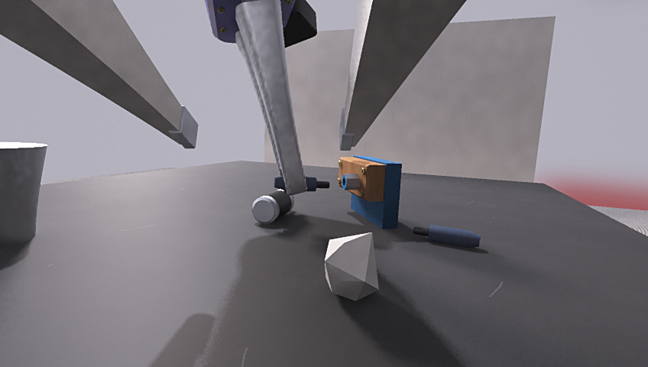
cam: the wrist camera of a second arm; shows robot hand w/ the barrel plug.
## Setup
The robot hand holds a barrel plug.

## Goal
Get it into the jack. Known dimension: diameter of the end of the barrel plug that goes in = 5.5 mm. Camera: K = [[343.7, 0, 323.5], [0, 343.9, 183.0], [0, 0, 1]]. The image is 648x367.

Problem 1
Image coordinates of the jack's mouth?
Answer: x=344, y=181
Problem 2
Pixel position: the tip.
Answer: x=329, y=185
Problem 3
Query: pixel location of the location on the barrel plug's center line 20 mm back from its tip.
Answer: x=303, y=183
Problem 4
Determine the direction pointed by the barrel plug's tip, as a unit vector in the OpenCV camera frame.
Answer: [0.97, 0.05, 0.25]
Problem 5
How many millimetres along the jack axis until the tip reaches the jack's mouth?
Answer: 11.0 mm
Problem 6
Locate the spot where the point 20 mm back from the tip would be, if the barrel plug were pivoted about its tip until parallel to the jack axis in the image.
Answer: x=303, y=185
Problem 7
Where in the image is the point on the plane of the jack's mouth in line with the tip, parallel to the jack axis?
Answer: x=342, y=185
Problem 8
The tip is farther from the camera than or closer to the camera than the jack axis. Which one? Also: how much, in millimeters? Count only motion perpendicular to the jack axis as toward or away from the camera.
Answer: Hard to tell from this view: probably between 1.0 mm farther and 11.0 mm farther. I'd look again from closer, or from another side.
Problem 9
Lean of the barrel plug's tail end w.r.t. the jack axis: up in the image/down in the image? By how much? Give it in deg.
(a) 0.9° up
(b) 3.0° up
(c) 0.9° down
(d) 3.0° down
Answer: b
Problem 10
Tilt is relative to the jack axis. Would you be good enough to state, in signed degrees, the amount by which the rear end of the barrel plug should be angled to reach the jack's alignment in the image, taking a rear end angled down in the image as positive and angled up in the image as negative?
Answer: +3.0°
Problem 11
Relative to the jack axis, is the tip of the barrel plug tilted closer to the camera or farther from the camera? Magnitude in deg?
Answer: 1.0° closer
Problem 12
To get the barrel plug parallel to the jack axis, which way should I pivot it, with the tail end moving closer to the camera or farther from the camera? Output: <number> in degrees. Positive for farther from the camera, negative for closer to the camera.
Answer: -1.0
